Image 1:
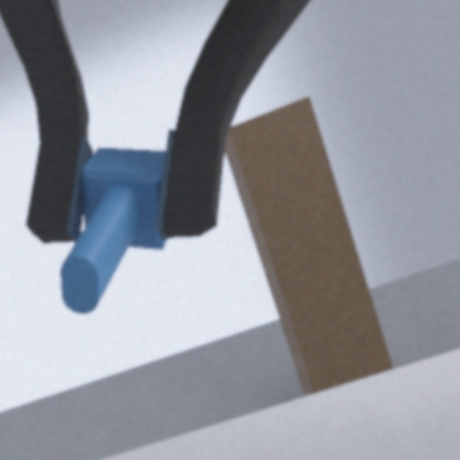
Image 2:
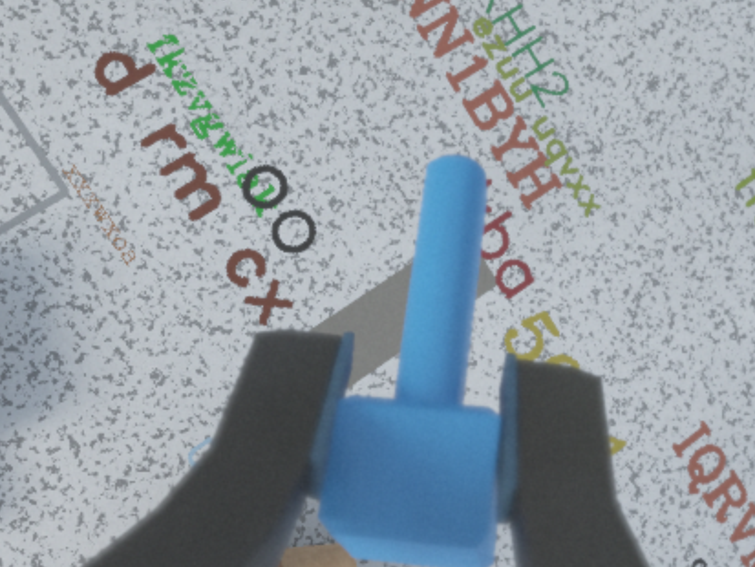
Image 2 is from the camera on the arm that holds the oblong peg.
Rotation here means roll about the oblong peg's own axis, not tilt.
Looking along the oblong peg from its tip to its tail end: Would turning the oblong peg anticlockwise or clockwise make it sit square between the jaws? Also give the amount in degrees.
Anticlockwise, 7.9°
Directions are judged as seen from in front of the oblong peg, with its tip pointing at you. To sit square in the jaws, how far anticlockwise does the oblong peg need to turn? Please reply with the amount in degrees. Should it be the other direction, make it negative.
7.9
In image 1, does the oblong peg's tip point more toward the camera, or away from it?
Toward
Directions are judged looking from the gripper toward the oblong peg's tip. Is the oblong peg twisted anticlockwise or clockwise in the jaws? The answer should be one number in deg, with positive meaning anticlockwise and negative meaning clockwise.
7.9
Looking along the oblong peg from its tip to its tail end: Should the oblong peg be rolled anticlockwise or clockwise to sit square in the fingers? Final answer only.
Anticlockwise
